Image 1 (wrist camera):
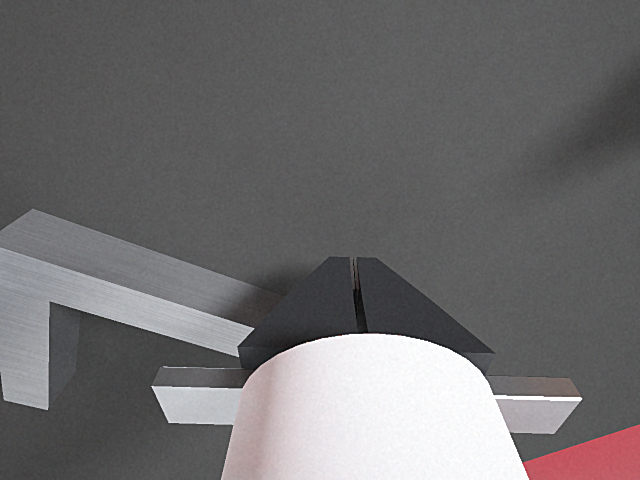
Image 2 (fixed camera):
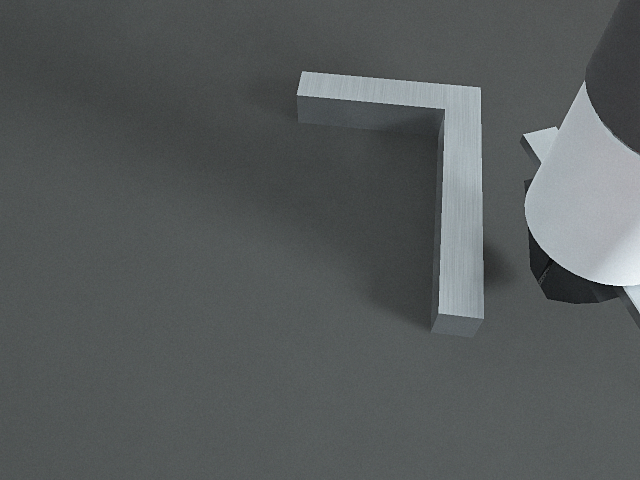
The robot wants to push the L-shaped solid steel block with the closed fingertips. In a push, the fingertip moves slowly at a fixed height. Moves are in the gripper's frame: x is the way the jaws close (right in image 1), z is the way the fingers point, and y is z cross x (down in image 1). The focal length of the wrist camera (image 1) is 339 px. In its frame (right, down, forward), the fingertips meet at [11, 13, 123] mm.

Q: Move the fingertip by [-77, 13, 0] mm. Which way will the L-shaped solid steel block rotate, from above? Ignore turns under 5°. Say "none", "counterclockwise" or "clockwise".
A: none
